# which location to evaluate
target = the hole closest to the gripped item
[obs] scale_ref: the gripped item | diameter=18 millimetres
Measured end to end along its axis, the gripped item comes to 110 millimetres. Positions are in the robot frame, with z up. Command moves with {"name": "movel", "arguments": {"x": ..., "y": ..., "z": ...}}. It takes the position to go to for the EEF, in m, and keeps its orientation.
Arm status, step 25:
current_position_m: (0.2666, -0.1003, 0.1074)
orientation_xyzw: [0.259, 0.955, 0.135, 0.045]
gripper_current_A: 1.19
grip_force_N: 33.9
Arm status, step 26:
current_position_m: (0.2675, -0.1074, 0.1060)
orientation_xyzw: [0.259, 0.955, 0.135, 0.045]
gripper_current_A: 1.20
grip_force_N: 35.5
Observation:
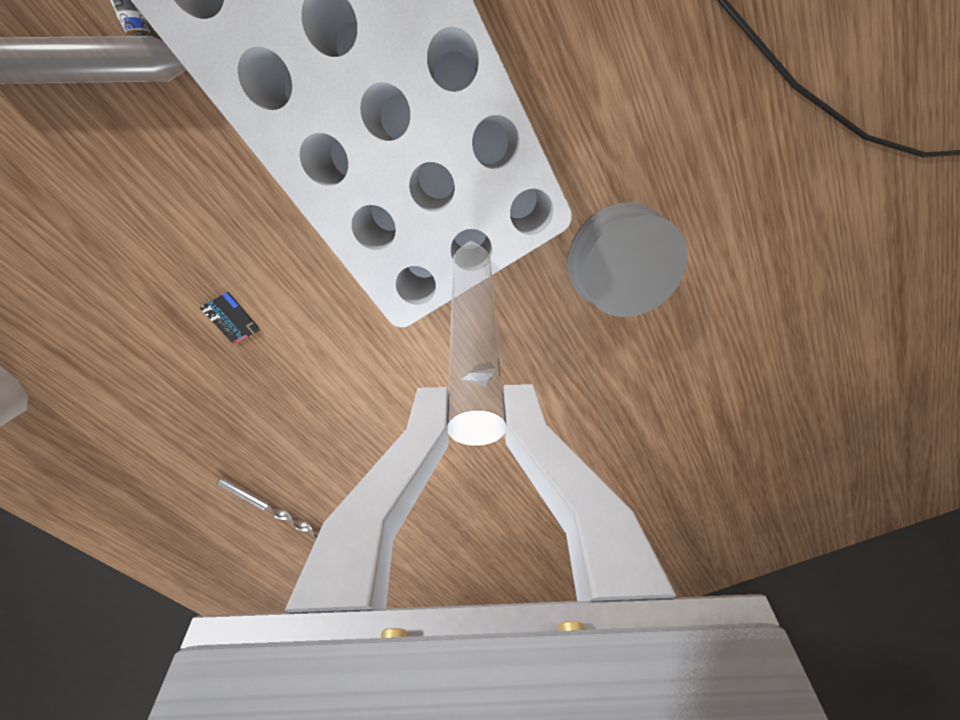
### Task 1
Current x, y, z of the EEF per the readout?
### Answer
(0.2675, -0.1074, 0.1060)
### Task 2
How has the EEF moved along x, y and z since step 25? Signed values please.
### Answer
(0.0009, -0.0071, -0.0014)
